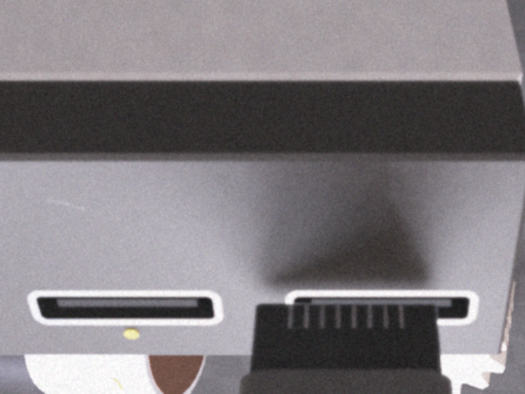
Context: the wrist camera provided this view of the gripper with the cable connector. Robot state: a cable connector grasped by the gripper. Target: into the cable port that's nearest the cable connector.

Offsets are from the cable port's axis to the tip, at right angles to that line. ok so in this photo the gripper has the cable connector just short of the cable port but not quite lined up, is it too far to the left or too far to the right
too far to the left
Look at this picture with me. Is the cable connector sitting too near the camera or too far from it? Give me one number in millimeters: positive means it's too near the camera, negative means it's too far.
+3.0 mm
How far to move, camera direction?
3.0 mm away from the camera.
